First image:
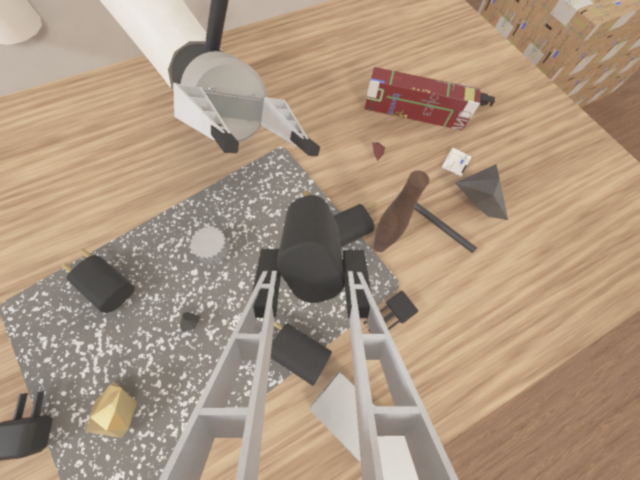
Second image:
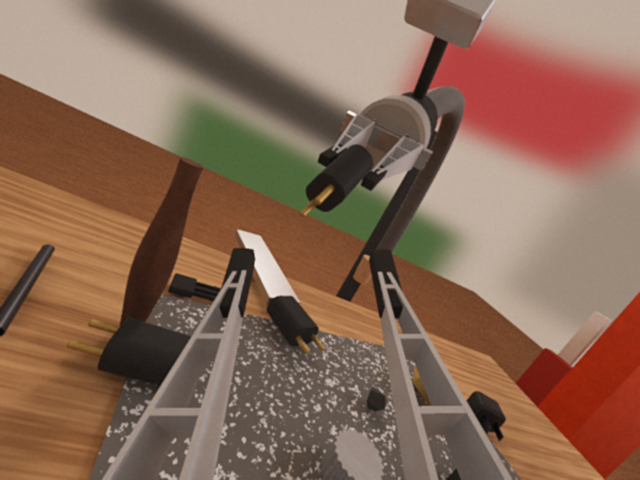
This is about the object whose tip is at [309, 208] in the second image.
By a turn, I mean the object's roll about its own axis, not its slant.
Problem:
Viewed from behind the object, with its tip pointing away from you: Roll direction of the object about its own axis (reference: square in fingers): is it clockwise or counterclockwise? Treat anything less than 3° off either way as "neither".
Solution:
counterclockwise

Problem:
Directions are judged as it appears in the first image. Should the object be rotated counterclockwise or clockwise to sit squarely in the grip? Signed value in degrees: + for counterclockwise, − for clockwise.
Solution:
-25

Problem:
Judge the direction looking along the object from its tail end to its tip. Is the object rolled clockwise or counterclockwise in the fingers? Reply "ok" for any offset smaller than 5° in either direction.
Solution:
counterclockwise

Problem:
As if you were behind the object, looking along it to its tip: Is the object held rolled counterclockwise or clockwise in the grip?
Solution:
counterclockwise
